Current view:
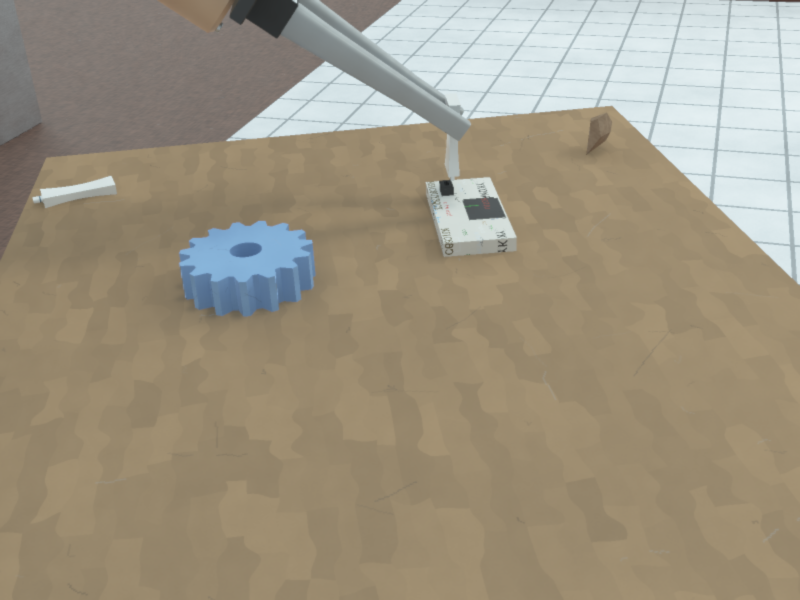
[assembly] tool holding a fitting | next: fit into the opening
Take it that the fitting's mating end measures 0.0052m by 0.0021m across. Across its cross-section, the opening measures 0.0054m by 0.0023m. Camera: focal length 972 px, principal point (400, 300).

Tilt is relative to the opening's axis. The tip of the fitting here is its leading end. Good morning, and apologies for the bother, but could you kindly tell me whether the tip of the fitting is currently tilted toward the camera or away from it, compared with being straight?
Away

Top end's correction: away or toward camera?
away

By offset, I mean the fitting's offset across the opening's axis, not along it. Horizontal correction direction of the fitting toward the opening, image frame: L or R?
L

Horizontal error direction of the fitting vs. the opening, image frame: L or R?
R

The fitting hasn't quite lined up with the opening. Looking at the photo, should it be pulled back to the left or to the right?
It should be pulled back to the left.
